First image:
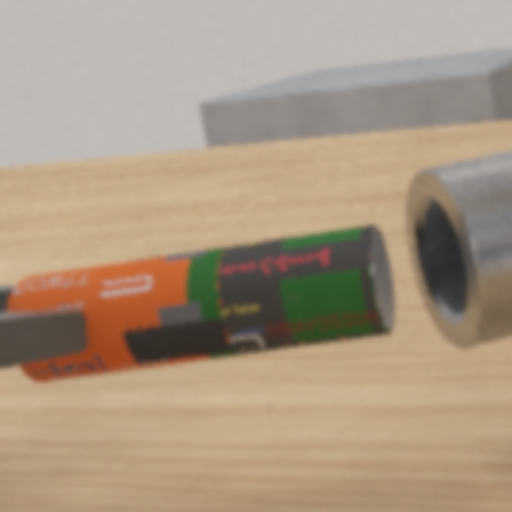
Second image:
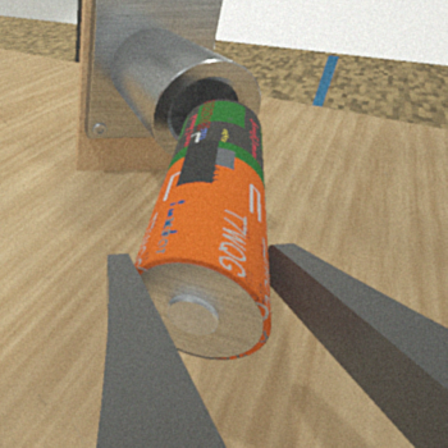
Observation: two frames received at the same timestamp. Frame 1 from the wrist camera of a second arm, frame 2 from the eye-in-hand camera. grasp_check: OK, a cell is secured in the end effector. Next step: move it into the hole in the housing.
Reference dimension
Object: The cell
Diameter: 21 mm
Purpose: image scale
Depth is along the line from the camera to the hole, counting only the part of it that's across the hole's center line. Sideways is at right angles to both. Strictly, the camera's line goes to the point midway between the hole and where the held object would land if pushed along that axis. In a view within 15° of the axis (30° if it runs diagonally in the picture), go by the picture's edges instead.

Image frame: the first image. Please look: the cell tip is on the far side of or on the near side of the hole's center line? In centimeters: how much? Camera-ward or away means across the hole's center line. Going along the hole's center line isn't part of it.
Far side, 0.09 cm
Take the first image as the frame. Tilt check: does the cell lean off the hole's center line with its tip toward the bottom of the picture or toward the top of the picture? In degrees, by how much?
Down, 5.2°
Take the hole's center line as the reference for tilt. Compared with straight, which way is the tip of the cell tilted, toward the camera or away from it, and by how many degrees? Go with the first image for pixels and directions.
Toward the camera, 28.6°
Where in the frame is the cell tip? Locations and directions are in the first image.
(383, 279)
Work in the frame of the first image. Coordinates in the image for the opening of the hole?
(440, 260)
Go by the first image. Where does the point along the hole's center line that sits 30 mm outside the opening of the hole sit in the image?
(288, 296)
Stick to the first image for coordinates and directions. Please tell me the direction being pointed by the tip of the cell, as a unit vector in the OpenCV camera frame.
[0.98, -0.14, -0.12]
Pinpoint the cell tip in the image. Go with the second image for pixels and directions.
(220, 132)
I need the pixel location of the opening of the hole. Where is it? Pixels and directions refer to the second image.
(206, 114)
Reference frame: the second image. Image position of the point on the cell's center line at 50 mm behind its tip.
(204, 234)
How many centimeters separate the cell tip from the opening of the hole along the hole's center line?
1.15 cm
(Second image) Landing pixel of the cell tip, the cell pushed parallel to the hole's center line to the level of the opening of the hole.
(203, 117)
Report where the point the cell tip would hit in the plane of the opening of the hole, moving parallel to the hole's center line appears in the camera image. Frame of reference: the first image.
(439, 265)
